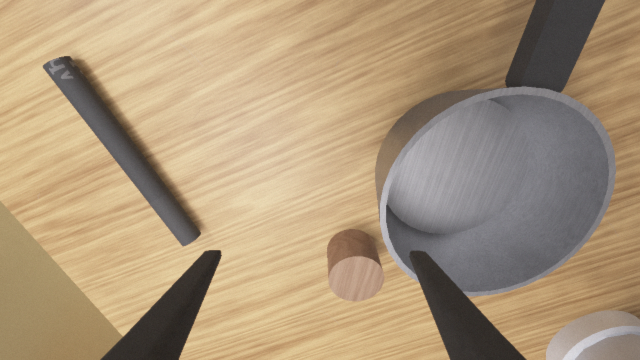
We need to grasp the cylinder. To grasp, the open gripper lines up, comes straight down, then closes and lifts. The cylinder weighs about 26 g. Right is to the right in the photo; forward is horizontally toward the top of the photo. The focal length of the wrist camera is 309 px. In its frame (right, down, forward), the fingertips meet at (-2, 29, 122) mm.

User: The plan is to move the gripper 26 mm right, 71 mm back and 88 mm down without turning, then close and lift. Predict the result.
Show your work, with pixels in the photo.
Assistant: Open fingertips: (302, 262) and (401, 263)
Their height above the table: 20 mm
Way in: clear.
The fingers overlap it by 15 mm from their tips.
Width at the pads: 38 mm
Once gripped, the pads press on it about 5° from head-on.
Weight: about 26 g
Center of mass: (353, 263), 3 mm horizontally from the middle of where it's gripped
The pads can hold that.
Answer: It's held firmly, and lifts cleanly.
